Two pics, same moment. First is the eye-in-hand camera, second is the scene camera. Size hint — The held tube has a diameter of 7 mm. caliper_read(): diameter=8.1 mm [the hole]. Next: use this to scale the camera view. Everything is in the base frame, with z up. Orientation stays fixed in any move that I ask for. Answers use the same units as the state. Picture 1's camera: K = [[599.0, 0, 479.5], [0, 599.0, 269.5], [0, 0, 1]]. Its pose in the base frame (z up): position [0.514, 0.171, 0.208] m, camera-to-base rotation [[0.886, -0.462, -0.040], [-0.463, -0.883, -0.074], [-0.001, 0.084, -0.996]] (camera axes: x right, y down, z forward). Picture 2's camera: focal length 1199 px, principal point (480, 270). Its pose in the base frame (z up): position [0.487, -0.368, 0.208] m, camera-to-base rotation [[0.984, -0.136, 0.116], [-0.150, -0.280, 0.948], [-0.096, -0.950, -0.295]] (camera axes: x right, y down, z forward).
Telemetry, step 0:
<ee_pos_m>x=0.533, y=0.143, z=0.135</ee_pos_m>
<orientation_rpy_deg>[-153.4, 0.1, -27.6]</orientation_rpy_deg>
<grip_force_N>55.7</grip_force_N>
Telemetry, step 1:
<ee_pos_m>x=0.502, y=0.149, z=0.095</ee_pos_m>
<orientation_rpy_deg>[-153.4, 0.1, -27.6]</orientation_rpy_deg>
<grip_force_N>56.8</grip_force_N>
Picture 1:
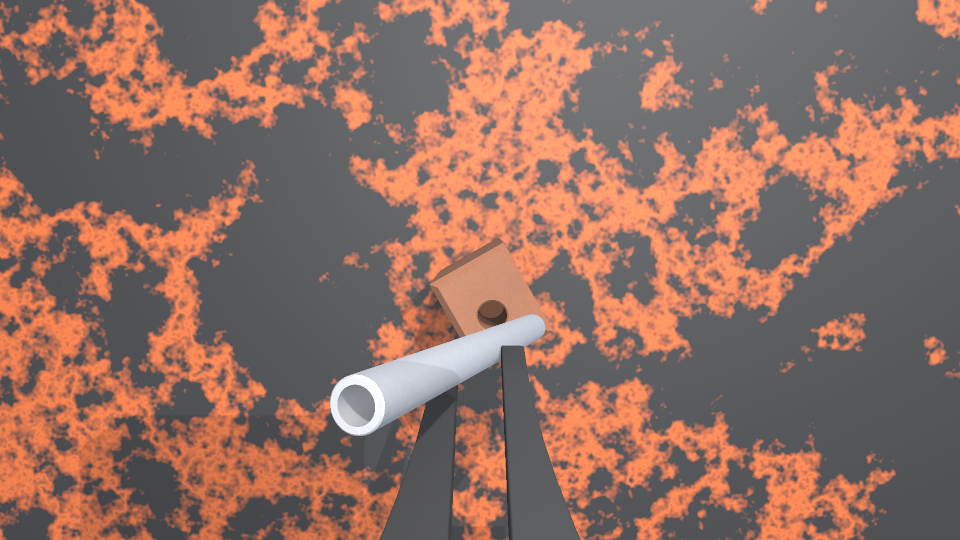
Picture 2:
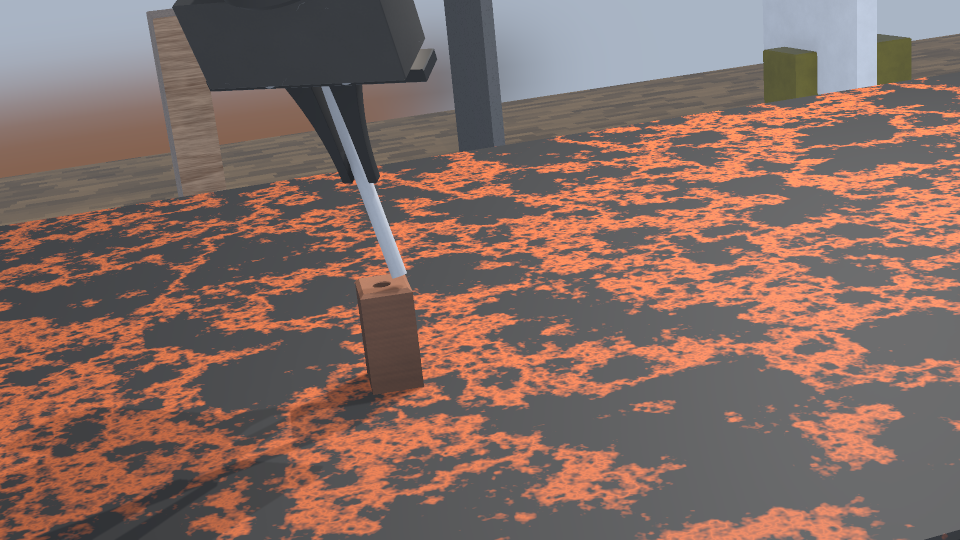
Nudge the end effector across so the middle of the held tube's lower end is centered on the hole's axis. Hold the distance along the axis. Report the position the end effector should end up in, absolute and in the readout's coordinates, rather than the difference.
x=0.494, y=0.156, z=0.095

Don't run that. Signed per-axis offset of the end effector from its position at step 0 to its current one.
x=-0.031, y=0.006, z=-0.040

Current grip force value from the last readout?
56.8 N
